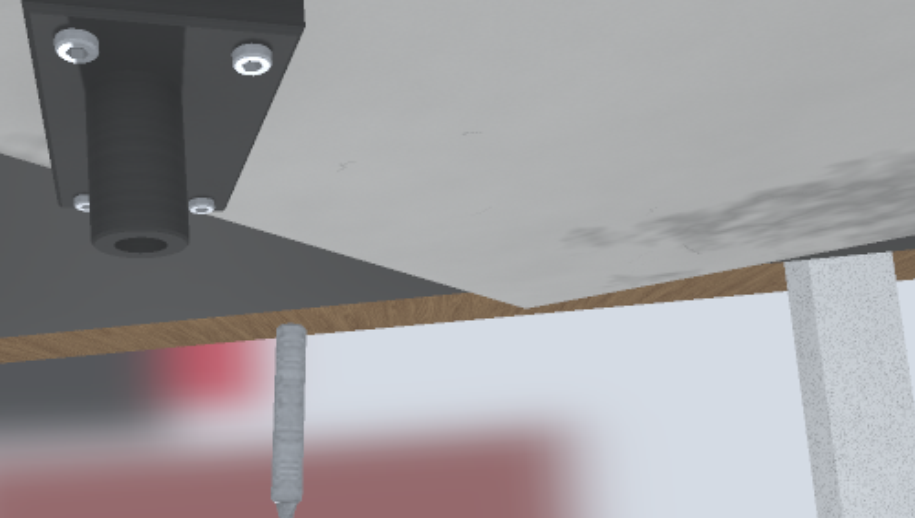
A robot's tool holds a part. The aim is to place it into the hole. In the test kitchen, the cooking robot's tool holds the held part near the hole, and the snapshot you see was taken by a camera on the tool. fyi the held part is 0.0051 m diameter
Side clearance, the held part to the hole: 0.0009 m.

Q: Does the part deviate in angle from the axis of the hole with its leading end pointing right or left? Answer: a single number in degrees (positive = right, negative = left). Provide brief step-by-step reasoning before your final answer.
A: Leading end at [291, 326]
30 mm back along its center line: [286, 504]
If it were straight, that would be at [303, 503]
The difference has a component of 18.0 px left
At about 6.04 px/mm, that's 18.0 / 6.04 = 3.0 mm
Its back end leans asin(3.0 / 30) = 6° that way, so its leading end points right
=> 6
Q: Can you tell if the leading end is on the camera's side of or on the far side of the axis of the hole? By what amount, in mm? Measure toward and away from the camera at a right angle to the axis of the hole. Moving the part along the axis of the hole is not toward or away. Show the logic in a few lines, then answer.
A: Leading end at [291, 326], hole at [141, 245]
Gap along the axis ≈ 6.6 mm
Pushed straight in, it lands at [289, 289]
Its miss has a component of 48.8 px away from the camera
Scale that way ≈ 1.74 px/mm
Offset = 48.8 / 1.74 = 28.0 mm
=> 28.0 mm to the far side
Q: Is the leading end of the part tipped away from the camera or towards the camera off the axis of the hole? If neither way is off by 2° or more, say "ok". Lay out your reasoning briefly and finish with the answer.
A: If it were straight, the part would be seen about 79° from end-on
It's seen about 74° from end-on
Its back end leans 79 - 74 = 5° towards the camera, so its leading end points away from the camera
=> Away
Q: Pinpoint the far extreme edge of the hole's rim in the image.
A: [144, 252]
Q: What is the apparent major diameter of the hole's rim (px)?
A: 53
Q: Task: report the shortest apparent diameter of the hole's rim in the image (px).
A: 16
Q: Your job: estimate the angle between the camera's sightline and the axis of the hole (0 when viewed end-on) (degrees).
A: 73
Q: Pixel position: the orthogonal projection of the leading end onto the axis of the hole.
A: [143, 294]
